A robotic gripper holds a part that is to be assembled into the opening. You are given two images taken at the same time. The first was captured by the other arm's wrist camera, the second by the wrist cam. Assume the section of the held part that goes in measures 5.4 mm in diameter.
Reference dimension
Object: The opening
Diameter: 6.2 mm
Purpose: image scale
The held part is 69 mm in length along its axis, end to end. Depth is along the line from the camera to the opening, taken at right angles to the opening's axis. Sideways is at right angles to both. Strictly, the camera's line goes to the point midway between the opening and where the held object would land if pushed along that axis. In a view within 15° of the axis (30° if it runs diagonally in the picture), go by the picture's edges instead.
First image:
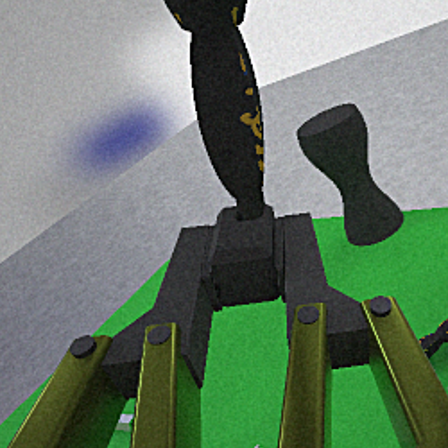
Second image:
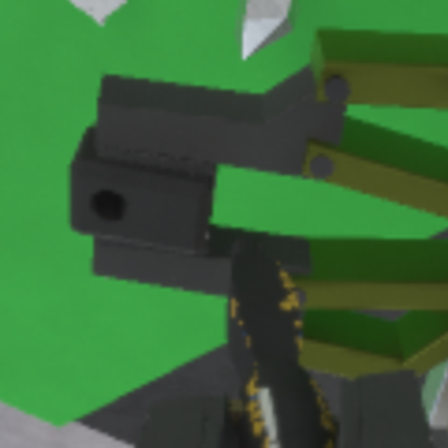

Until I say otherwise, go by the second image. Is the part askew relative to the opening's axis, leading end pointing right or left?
Left

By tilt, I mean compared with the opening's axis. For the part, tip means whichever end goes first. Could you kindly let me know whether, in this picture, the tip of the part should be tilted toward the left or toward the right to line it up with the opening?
The tip should be tilted toward the right.

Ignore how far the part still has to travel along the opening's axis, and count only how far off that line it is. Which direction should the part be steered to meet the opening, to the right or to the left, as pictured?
It should be steered to the left.

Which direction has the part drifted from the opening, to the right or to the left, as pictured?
It has drifted to the right.
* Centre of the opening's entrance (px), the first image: [245, 214]
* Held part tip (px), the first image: [253, 213]
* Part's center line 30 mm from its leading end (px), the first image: [221, 66]
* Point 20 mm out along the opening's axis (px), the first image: [229, 143]
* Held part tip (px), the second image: [245, 247]
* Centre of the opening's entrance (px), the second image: [109, 206]
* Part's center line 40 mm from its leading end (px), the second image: [279, 397]
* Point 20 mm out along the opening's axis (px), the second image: [87, 267]
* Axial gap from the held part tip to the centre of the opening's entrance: 14.6 mm
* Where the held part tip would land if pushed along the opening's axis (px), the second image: [250, 204]
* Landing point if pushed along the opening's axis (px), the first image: [265, 269]
